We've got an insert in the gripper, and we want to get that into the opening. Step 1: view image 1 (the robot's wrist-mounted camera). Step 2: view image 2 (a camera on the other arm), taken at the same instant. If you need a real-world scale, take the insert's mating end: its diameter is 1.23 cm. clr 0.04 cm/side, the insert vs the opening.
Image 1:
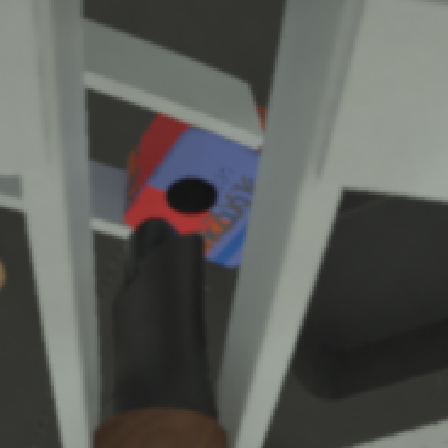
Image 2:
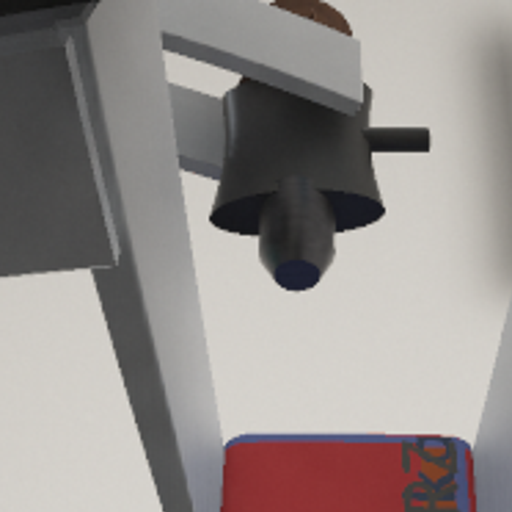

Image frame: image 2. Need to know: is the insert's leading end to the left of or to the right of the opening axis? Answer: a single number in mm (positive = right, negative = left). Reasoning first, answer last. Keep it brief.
Tip at [297, 275], opening at [352, 468]
Gap along the axis ≈ 27.2 mm
Pushed straight in, it lands at [292, 418]
Its miss has a component of 60.6 px left
Scale that way ≈ 6.78 px/mm
Offset = 60.6 / 6.78 = 8.9 mm
Final answer: -8.9
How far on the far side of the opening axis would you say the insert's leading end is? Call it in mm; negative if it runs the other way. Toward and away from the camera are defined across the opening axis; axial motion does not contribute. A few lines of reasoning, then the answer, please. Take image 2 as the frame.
Image 2: tip at [297, 275], opening at [352, 468]
Image 1: tip at [155, 229], opening at [191, 196]
Let g be the gap along the axis, d the offset away from image 2's camera, and s the offset to the right in image 2
s ≈ -8.9 mm
In image 2 it looks 30.9 mm out along the axis: 0.87 g - 0.49 d - 0.02 s = 30.9
In image 1 it looks -7.6 mm across the axis (right is positive): 0.85 d - 0.53 s = -7.6
Solving: g = 27.2 mm, d = -14.5 mm
Final answer: -14.5
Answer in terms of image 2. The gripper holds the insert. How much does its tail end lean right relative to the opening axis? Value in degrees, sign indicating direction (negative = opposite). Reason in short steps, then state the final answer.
Tip at [297, 275]
30 mm back along its center line: [296, 159]
If it were straight, that would be at [302, 158]
The difference has a component of 5.1 px left
At about 5.61 px/mm, that's 5.1 / 5.61 = 0.9 mm
Its tail end leans asin(0.9 / 30) = 2° that way, so its tip points right
Final answer: -2
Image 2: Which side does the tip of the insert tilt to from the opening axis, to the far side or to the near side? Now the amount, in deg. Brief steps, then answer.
Tip at [297, 275]
30 mm back along its center line: [296, 159]
If it were straight, that would be at [302, 158]
The difference has a component of 1.4 px to the far side
At about 4.12 px/mm, that's 1.4 / 4.12 = 0.3 mm
Its tail end leans asin(0.3 / 30) = 1° that way, so its tip points to the near side
Final answer: Near side, 1°
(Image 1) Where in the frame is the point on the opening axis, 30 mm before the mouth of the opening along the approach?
[194, 286]
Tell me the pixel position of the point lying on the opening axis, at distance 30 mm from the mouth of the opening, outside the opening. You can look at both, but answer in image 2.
[351, 320]
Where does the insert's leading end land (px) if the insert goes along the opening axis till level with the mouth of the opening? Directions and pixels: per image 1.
[156, 149]
